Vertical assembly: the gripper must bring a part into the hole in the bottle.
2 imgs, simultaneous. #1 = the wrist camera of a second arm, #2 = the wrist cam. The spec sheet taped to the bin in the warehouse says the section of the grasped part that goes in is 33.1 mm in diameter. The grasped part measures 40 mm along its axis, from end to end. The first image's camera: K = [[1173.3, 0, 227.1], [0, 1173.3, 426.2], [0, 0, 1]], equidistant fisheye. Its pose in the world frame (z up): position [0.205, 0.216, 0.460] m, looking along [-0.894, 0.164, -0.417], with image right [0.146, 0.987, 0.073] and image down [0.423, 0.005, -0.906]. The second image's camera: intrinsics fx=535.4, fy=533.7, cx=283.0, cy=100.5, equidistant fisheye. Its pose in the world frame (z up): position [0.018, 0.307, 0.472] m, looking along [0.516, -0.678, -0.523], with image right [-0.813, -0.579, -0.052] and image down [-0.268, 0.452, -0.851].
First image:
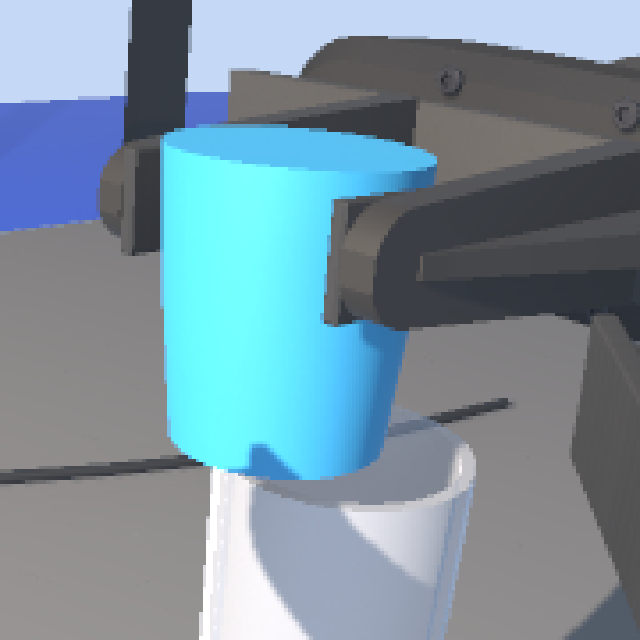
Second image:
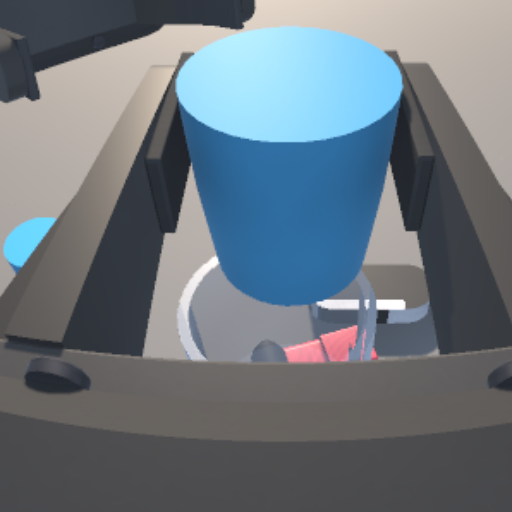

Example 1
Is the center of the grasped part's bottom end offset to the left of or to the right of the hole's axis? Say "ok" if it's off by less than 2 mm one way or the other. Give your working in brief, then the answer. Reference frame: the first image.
Bottom at (275, 434), hole at (346, 448)
Gap along the axis ≈ 4.3 mm
Pushed straight in, it lands at (273, 462)
Its miss has a component of 71.6 px left
Scale that way ≈ 7.09 px/mm
Offset = 71.6 / 7.09 = 10.1 mm
Answer: Left
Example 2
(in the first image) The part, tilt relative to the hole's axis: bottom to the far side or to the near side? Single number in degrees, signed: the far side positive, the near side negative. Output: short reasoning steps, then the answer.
If it were straight, the part would be seen about 65° from end-on
It's seen about 67° from end-on
Its back end leans 67 - 65 = 2° to the far side, so its bottom points to the near side
Answer: -2
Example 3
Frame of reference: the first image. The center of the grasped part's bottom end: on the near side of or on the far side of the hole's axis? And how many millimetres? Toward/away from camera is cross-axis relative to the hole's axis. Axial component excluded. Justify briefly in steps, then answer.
The first image: bottom at (275, 434), hole at (346, 448)
The second image: bottom at (291, 246), hole at (276, 308)
Let g be the gap along the axis, d the offset away from the first image's camera, and s the offset to the right in the first image
s ≈ -10.1 mm
In the first image it looks 0.6 mm out along the axis: 0.91 g + 0.42 d + 0.01 s = 0.6
In the second image it looks 12.0 mm out along the axis: 0.59 g - 0.67 d - 0.45 s = 12.0
Solving: g = 4.2 mm, d = -7.4 mm
Answer: Near side, 7.4 mm
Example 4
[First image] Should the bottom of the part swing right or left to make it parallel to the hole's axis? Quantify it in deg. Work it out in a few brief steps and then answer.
Bottom at (275, 434)
30 mm back along its center line: (294, 219)
If it were straight, that would be at (296, 221)
The difference has a component of 3.2 px left
At about 7.81 px/mm, that's 3.2 / 7.81 = 0.4 mm
Its back end leans asin(0.4 / 30) = 1° that way, so its bottom points right
Answer: Left, 1 degree
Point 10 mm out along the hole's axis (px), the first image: (355, 383)
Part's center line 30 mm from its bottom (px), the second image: (289, 124)
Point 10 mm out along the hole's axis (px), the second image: (272, 275)
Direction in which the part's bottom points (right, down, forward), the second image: [0.02, 0.84, 0.54]
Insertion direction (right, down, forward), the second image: [0.05, 0.85, 0.52]
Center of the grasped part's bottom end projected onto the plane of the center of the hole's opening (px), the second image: (292, 260)
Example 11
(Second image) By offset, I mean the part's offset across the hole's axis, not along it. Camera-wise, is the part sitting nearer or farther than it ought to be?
farther
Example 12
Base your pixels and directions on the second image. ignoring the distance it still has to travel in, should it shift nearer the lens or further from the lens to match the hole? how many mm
nearer the lens, 11.9 mm
